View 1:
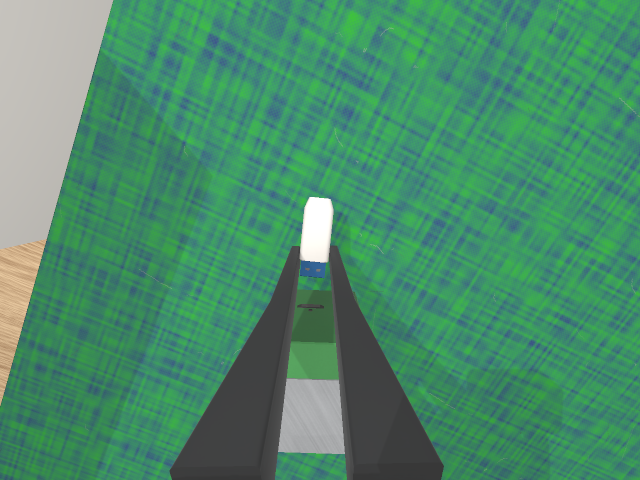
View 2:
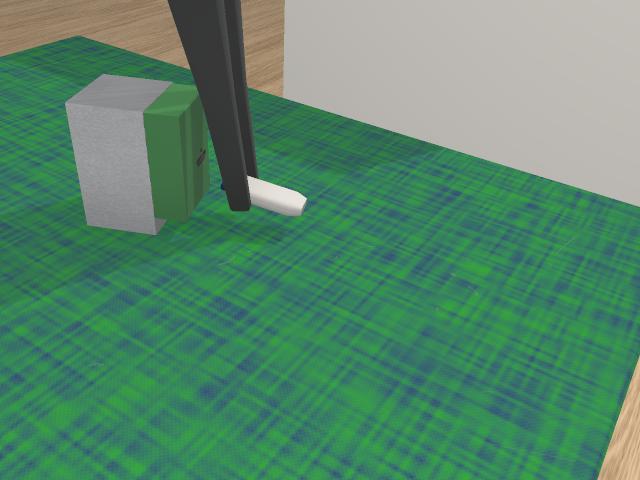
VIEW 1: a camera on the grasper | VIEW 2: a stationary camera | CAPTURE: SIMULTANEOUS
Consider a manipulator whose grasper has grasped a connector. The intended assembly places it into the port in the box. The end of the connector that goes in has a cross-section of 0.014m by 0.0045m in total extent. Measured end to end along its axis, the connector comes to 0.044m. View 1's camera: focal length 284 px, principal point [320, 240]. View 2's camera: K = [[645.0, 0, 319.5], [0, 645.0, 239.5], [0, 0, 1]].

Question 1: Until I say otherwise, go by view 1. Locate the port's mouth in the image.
[310, 306]
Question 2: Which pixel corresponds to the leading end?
[312, 276]
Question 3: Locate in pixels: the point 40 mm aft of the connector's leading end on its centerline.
[319, 206]
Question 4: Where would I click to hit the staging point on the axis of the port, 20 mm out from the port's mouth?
[312, 270]
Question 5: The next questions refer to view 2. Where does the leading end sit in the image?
[225, 181]
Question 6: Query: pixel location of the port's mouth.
[201, 158]
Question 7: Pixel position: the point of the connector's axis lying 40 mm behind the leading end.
[295, 204]
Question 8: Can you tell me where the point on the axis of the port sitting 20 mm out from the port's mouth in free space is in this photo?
[238, 163]
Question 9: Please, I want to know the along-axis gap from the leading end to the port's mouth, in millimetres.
12.5 mm
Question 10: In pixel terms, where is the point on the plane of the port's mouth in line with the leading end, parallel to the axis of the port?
[202, 178]
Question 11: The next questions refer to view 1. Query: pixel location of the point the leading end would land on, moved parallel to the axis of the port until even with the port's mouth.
[311, 297]
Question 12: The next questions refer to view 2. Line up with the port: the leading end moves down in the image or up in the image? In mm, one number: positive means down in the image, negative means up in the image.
-10.4
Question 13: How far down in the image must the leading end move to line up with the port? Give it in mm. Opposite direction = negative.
-10.4
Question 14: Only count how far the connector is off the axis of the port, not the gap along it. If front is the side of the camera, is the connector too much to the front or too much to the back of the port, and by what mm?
Too much to the back, 5.9 mm.
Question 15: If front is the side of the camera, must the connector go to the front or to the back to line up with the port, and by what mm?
To the front, 5.9 mm.
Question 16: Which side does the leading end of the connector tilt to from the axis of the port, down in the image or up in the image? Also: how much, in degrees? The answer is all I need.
Up, 10°
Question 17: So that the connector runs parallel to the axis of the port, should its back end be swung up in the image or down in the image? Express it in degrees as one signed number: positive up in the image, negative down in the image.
+10
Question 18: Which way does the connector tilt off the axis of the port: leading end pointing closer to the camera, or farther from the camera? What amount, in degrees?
Closer, 2°
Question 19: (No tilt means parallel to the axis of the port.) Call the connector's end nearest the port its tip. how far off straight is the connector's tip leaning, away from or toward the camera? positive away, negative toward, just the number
-2°
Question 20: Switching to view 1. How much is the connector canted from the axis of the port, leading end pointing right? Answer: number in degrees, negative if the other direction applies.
-4
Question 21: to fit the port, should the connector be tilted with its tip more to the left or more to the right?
right
